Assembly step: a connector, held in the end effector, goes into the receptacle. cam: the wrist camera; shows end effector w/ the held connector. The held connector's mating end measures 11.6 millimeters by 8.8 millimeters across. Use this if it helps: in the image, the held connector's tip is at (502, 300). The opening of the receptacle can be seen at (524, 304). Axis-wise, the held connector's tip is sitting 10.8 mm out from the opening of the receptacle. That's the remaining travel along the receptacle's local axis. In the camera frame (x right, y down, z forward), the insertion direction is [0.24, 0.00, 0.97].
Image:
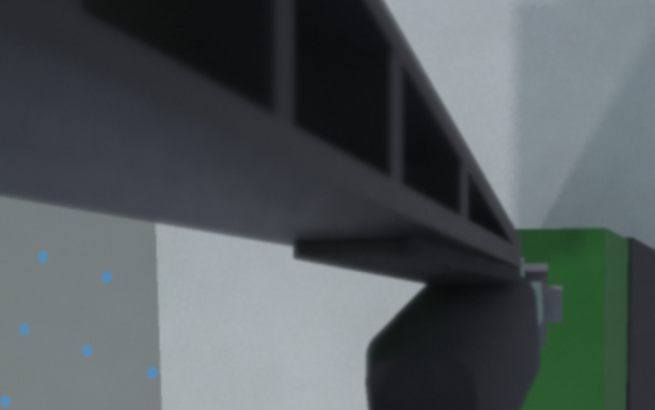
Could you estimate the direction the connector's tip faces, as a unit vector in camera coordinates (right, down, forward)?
[0.13, -0.30, 0.95]
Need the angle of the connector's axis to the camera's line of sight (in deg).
17 degrees
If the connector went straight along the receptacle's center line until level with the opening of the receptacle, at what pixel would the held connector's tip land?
(524, 304)
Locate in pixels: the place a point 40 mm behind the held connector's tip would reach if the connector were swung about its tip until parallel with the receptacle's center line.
(393, 279)
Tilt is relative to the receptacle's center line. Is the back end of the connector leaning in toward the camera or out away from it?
toward
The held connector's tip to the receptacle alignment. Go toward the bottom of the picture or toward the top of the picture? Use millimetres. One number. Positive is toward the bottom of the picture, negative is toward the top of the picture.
0.1
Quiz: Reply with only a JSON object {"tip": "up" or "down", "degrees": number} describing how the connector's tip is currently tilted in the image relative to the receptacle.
{"tip": "up", "degrees": 16}
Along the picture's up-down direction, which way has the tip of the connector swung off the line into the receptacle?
Upward
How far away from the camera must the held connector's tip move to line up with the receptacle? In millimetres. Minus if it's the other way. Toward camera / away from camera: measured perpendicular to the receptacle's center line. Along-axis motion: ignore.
-0.1
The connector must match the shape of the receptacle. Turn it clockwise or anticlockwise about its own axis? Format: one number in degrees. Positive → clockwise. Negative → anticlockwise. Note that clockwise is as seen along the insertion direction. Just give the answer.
1
